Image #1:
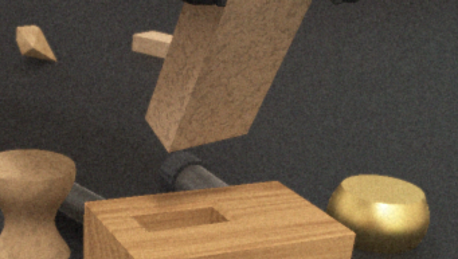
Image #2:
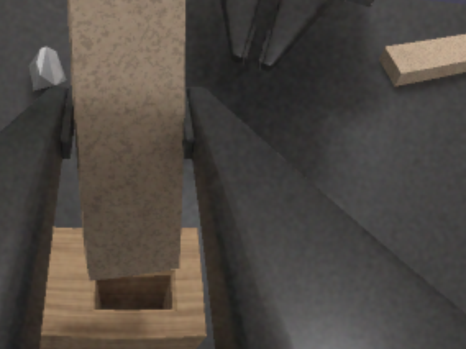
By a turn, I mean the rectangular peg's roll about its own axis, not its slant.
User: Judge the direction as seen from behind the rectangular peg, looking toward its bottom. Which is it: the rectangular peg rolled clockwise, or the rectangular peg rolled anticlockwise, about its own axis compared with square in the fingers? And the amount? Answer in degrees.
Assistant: Anticlockwise, 10°
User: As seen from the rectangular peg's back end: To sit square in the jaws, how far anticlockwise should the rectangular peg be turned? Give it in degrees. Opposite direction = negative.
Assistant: -10
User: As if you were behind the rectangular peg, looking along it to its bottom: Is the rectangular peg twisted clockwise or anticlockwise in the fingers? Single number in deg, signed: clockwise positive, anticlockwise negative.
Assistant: -10
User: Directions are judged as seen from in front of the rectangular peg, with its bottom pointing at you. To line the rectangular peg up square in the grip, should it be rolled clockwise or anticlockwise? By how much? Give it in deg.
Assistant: Anticlockwise, 10°
